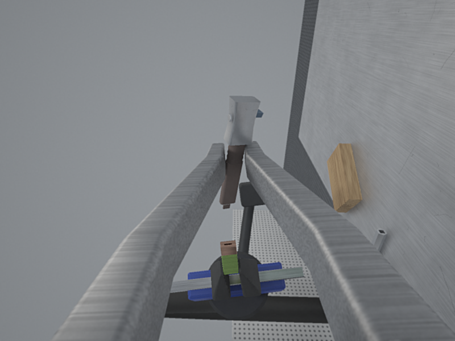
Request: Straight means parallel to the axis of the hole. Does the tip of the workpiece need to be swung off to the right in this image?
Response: Yes.
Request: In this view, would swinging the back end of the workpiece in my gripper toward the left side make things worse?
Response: No
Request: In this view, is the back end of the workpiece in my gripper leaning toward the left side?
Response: No
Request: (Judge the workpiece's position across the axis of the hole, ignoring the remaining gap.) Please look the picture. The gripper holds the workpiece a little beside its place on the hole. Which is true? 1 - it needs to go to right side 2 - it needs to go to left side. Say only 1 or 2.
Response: 2
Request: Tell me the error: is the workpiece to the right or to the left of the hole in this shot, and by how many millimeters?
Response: To the right, 1.2 millimeters
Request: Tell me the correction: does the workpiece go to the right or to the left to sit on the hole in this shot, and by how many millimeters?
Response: To the left, 1.2 millimeters
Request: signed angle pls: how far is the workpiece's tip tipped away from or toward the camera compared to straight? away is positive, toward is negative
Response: +8.7°
